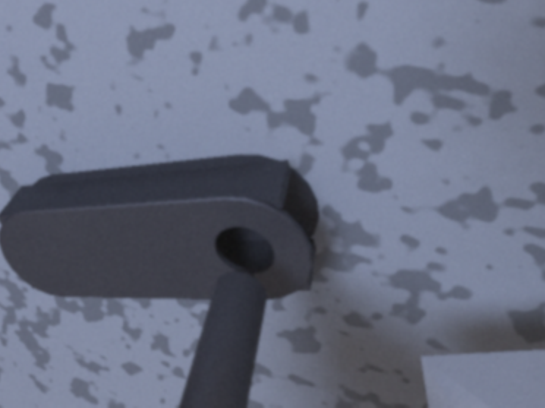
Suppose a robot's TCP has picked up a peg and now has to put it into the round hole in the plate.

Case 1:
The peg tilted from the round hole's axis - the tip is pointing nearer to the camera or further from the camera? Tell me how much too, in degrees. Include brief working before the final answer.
Tip at (245, 273)
30 mm back along its center line: (221, 373)
If it were straight, that would be at (216, 383)
The difference has a component of 10.0 px nearer to the camera
At about 3.33 px/mm, that's 10.0 / 3.33 = 3.0 mm
Its tail end leans asin(3.0 / 30) = 6° that way, so its tip points further from the camera
So: Further, 6°
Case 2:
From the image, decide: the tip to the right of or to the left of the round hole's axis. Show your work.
Tip at (245, 273), round hole at (244, 250)
Gap along the axis ≈ 7.2 mm
Pushed straight in, it lands at (251, 252)
Its miss has a component of 7.2 px to the right
Scale that way ≈ 4.35 px/mm
Offset = 7.2 / 4.35 = 1.7 mm
So: Right
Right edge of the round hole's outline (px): (274, 261)
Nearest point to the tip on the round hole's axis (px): (238, 271)
